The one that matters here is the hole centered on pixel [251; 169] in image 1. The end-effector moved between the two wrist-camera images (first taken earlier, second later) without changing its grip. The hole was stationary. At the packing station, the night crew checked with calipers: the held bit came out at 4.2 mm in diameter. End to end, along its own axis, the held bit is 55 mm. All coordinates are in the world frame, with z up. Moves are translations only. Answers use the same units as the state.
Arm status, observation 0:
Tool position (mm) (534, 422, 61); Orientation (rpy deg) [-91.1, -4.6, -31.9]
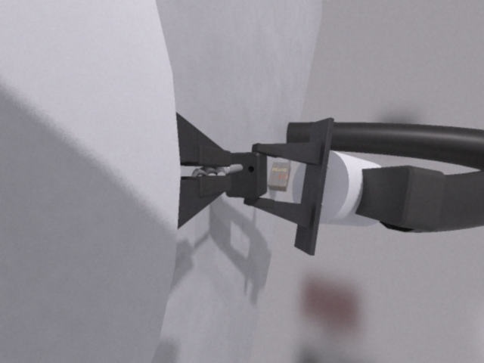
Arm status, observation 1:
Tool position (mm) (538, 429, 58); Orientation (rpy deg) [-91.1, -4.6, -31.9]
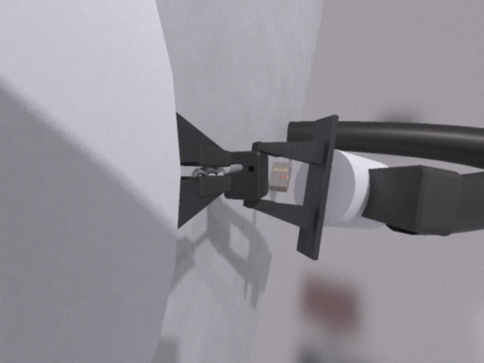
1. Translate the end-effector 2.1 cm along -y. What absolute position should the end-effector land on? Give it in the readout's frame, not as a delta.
(538, 408, 58)
